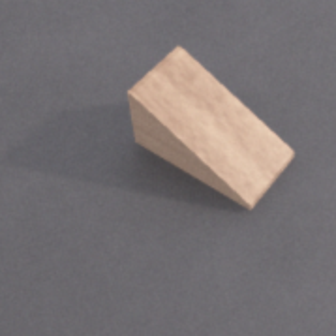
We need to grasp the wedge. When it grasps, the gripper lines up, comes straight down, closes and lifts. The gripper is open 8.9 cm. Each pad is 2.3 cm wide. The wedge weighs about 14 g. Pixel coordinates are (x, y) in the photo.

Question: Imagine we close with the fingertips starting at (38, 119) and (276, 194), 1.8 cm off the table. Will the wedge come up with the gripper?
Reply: No
